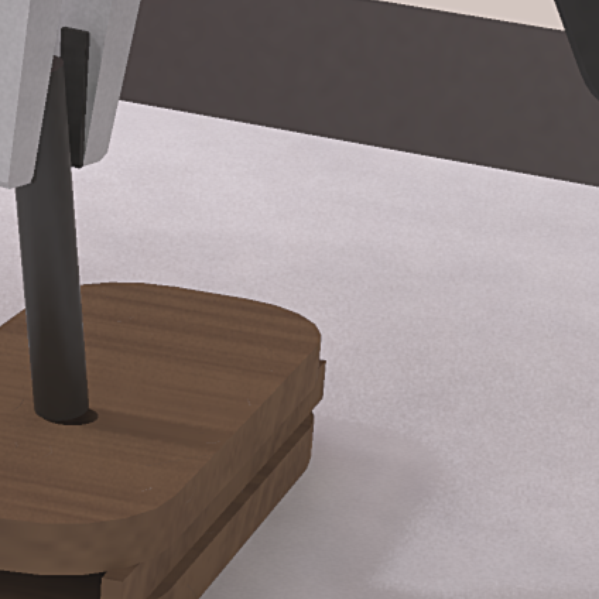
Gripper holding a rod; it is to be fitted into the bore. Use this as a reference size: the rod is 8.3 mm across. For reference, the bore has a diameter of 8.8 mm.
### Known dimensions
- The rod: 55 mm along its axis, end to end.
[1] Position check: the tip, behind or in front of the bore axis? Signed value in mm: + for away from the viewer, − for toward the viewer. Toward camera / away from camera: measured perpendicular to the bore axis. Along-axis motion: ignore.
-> 1

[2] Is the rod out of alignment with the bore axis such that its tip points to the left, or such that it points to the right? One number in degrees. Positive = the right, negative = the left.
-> 6.5

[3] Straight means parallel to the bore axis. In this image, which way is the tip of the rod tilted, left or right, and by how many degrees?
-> Right, 6.5 degrees

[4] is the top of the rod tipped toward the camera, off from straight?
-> yes

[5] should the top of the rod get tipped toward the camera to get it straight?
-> no

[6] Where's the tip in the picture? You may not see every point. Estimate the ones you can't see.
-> [61, 406]

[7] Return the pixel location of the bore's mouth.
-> [69, 414]

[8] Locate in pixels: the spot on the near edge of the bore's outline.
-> [68, 425]

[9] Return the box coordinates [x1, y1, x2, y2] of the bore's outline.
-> [39, 404, 98, 425]

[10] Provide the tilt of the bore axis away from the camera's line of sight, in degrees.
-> 69.3

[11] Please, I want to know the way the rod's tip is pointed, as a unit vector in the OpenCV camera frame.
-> [0.00, 0.87, 0.49]

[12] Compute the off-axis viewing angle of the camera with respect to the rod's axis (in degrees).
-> 60.2

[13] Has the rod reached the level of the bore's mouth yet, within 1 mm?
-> Yes

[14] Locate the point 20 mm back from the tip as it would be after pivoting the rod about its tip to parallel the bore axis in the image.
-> [68, 280]

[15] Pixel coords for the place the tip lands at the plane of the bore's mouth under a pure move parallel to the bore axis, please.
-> [61, 412]
